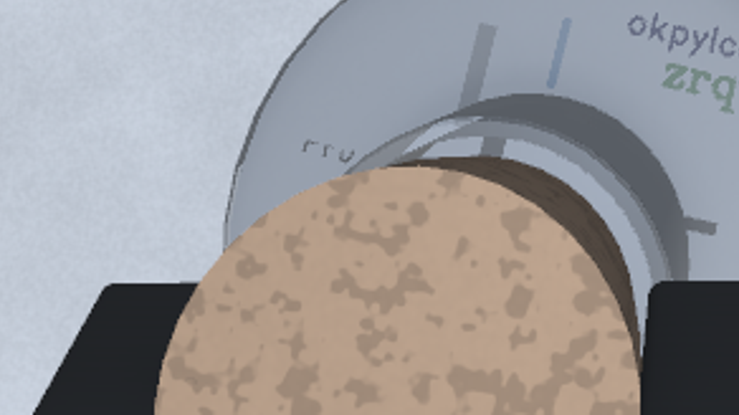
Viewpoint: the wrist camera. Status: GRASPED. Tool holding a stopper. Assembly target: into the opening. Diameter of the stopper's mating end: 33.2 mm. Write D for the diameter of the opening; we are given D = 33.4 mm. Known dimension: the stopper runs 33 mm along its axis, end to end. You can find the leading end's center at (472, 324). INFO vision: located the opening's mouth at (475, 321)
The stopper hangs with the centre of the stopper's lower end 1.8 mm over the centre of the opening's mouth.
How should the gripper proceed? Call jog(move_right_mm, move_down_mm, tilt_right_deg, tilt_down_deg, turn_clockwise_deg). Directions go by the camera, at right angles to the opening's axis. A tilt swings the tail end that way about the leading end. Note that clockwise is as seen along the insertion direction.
jog(0.0, 0.1, 0, 0, 0)
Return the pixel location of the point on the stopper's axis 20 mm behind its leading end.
(431, 375)
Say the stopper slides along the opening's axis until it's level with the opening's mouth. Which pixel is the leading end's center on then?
(475, 320)
